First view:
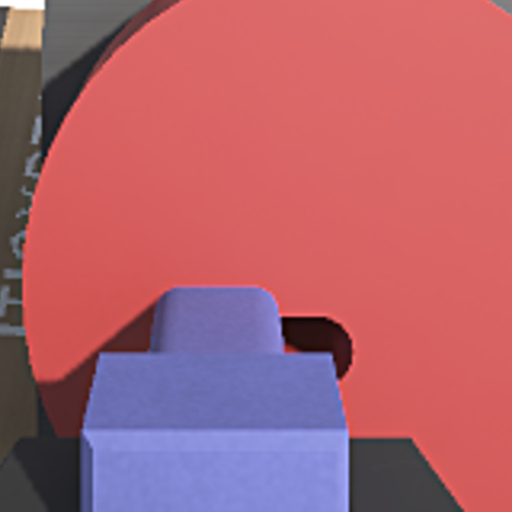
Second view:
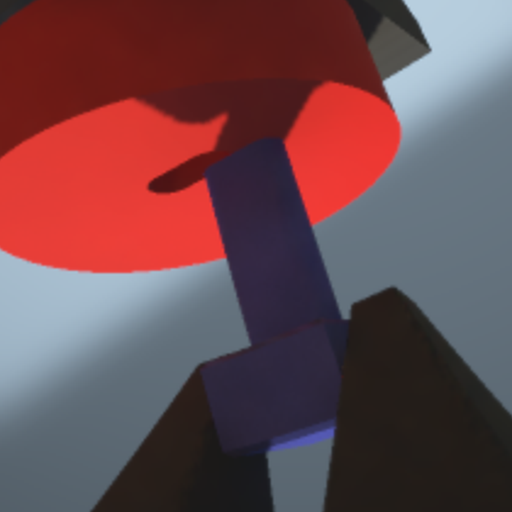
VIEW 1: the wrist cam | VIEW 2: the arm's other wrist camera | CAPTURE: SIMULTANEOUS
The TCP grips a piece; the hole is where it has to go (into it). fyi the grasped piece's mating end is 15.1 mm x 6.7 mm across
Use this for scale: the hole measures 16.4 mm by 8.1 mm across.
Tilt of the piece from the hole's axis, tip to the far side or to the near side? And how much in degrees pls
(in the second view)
0 degrees
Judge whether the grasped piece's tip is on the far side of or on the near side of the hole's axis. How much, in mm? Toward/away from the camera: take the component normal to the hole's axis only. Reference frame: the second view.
near side, 1 mm
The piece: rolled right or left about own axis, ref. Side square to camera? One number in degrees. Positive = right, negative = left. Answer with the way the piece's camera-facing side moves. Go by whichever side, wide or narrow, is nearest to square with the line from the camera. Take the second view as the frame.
-31
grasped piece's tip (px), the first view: (216, 315)
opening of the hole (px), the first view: (284, 351)
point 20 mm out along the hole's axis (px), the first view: (296, 445)
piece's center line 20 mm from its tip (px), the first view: (216, 402)
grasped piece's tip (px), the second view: (243, 158)
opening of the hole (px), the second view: (189, 173)
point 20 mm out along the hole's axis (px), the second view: (218, 286)
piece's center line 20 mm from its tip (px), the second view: (277, 271)
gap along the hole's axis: 0 mm
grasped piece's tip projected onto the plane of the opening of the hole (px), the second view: (243, 157)
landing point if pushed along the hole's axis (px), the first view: (216, 314)
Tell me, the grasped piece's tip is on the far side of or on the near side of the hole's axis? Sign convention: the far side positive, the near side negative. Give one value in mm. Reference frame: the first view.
-5
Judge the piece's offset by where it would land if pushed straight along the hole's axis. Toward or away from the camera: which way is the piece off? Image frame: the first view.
Toward the camera
